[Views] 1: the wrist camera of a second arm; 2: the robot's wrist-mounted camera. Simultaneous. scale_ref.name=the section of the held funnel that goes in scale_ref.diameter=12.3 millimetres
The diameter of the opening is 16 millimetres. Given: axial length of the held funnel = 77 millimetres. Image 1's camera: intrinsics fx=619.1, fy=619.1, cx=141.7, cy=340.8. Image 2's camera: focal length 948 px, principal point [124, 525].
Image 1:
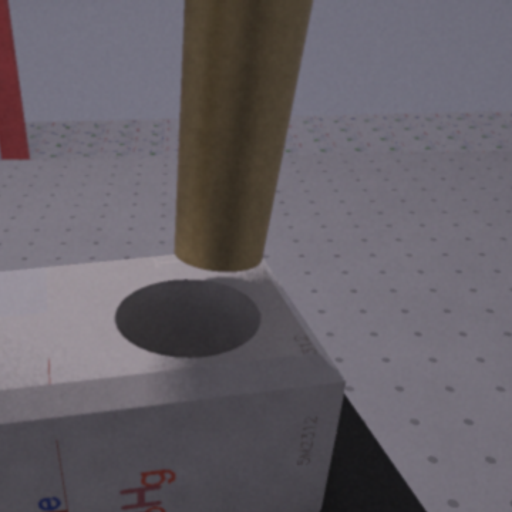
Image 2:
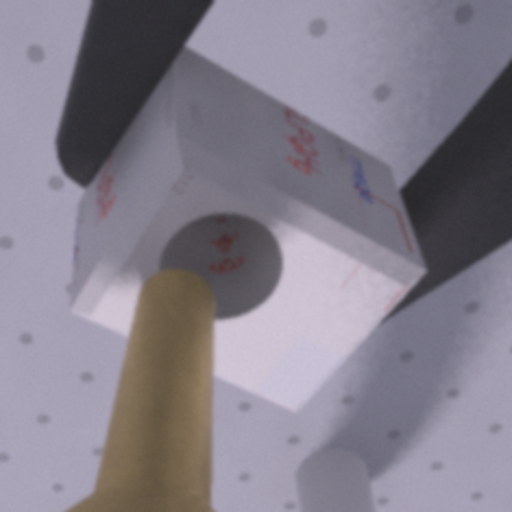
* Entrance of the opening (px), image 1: [187, 314]
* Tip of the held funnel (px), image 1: [218, 253]
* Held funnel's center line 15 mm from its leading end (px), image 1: [234, 113]
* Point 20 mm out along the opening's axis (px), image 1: [188, 129]
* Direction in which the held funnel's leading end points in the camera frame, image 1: [-0.05, 0.85, 0.52]
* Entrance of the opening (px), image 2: [220, 269]
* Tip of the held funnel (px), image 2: [176, 302]
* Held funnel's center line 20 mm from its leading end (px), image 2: [163, 408]
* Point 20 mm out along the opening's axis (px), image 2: [231, 369]
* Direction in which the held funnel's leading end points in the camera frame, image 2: [0.11, -0.75, 0.65]
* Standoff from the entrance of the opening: 5 mm
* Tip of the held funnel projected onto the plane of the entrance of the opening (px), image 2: [175, 279]
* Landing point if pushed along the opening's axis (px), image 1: [216, 291]

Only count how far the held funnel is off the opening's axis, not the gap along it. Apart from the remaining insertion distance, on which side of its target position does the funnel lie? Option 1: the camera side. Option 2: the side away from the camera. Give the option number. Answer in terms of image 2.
2

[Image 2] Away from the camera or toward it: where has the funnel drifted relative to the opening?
Away from it

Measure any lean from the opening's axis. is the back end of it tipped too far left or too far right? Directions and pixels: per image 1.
right

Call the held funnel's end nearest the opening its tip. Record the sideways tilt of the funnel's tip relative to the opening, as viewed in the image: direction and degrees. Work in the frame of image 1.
Left, 4°
